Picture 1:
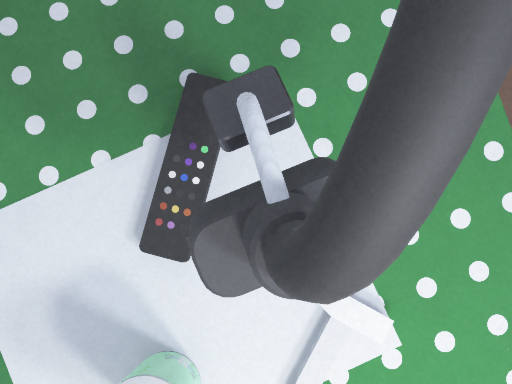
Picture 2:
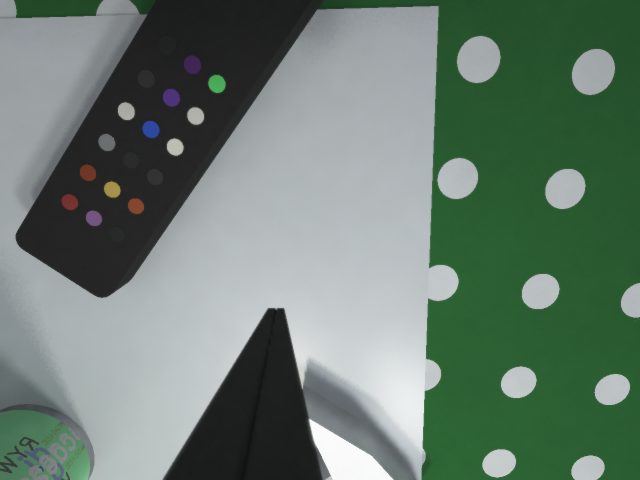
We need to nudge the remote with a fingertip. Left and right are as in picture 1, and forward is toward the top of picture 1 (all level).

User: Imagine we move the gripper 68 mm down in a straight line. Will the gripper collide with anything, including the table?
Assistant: No.
